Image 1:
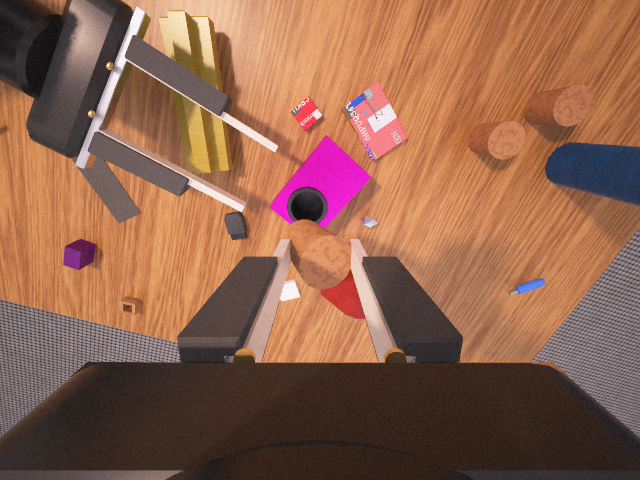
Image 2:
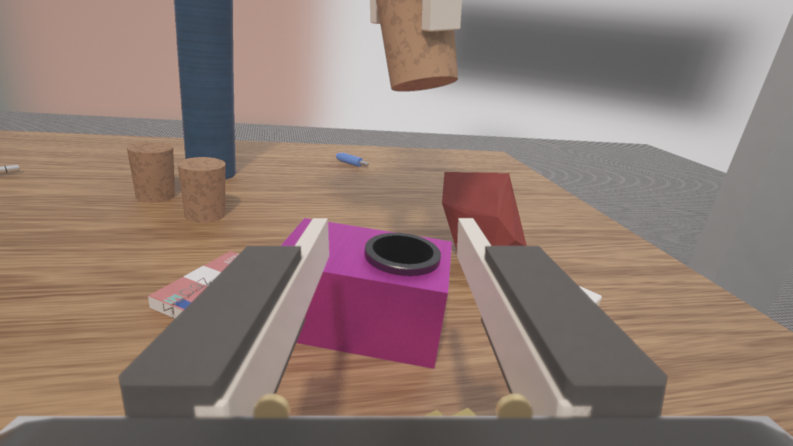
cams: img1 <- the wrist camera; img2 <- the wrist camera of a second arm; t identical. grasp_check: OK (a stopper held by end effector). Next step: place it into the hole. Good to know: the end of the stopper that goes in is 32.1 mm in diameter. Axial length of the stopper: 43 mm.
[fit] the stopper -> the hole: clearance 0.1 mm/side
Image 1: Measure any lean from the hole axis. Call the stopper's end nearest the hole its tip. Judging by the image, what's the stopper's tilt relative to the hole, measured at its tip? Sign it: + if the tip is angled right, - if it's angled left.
-21.3°

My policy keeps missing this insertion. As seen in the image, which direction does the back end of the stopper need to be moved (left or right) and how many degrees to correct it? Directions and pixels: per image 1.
Left, 21.3 degrees

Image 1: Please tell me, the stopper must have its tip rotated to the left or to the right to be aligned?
To the right.

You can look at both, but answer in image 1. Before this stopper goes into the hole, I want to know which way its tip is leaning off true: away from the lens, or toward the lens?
Away from the lens

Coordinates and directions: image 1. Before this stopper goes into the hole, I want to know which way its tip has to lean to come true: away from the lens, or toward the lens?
Toward the lens
